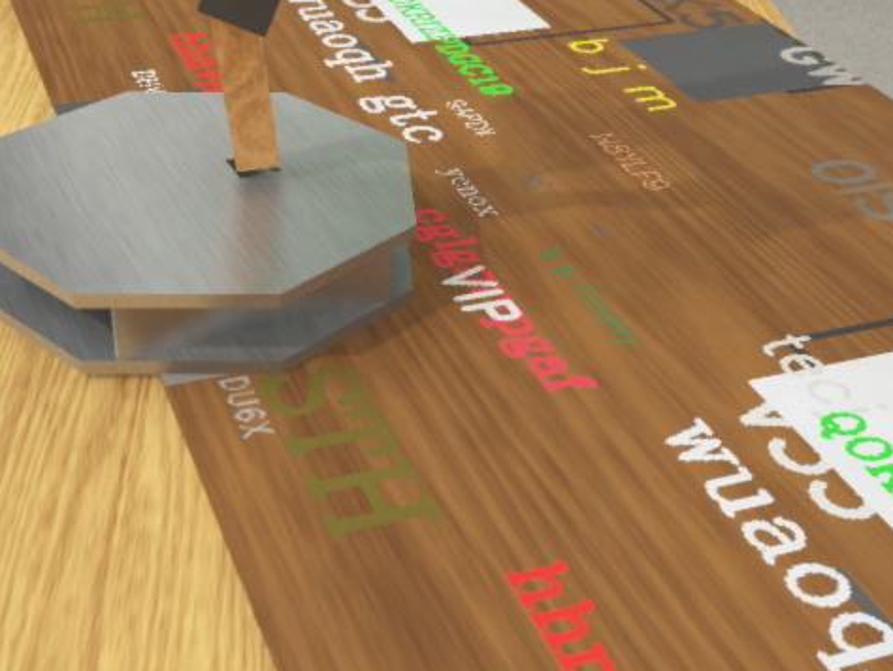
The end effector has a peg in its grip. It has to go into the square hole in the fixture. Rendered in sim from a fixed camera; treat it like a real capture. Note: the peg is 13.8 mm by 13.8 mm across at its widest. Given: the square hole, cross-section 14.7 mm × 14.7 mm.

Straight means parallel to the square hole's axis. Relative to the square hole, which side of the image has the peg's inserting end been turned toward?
Right

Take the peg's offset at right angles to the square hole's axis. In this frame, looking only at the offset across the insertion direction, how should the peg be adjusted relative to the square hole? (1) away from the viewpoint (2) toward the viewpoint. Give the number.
1

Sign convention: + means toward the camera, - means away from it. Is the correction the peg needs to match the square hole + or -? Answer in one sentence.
The correction is -.

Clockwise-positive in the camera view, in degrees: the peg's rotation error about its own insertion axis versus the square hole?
21°

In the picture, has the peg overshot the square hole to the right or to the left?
It has overshot to the right.

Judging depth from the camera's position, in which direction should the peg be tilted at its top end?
Away from the camera's position
